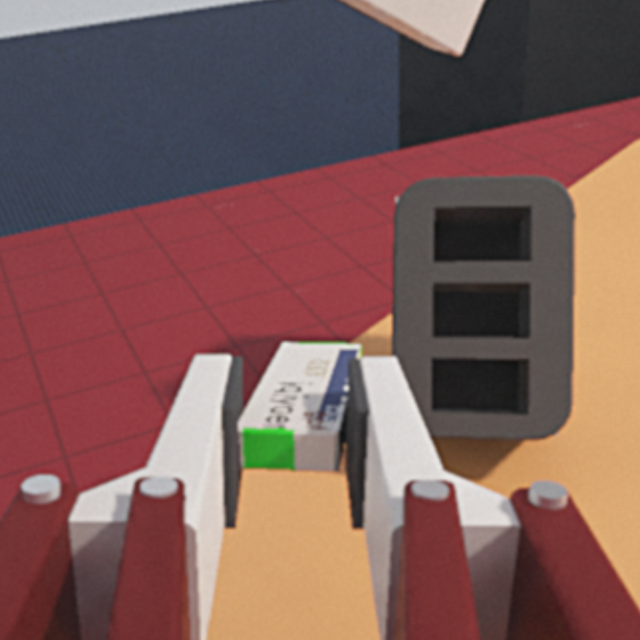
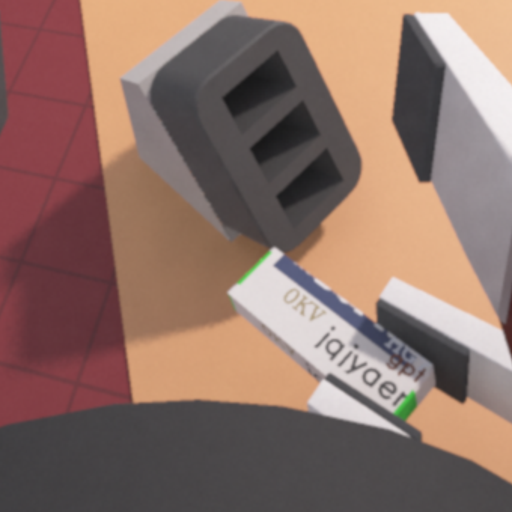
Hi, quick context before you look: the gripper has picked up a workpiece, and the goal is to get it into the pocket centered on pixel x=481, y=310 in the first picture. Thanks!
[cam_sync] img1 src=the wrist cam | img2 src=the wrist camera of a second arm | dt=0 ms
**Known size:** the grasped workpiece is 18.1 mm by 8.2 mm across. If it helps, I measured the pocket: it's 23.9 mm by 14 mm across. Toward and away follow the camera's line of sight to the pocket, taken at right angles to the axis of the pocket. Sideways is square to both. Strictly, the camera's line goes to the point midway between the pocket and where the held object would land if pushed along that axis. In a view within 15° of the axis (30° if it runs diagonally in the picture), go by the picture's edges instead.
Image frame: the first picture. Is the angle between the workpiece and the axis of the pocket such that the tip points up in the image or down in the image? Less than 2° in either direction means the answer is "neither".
up
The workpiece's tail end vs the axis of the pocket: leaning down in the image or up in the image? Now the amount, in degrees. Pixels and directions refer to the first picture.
down, 19°
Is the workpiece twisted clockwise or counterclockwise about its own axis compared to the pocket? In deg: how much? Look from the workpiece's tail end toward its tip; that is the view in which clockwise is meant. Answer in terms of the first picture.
0°
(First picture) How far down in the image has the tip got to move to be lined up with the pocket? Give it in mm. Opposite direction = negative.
-12.6
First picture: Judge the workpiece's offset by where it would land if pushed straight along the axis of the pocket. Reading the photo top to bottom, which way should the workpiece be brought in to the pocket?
Toward the top
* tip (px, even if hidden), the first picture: (322, 359)
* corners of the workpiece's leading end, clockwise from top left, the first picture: (286, 345), (357, 346), (357, 374), (287, 372)
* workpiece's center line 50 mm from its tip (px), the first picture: (289, 444)
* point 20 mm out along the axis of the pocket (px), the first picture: (487, 303)
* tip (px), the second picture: (252, 277)
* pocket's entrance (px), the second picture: (286, 141)
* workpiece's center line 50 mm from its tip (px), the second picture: (402, 396)
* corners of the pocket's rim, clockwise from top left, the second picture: (249, 148), (303, 99), (320, 134), (268, 183)
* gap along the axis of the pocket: 17.6 mm
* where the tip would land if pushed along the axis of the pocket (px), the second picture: (217, 256)
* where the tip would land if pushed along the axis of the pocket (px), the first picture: (330, 360)
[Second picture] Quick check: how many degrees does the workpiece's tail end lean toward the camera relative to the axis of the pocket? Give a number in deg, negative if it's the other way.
-16
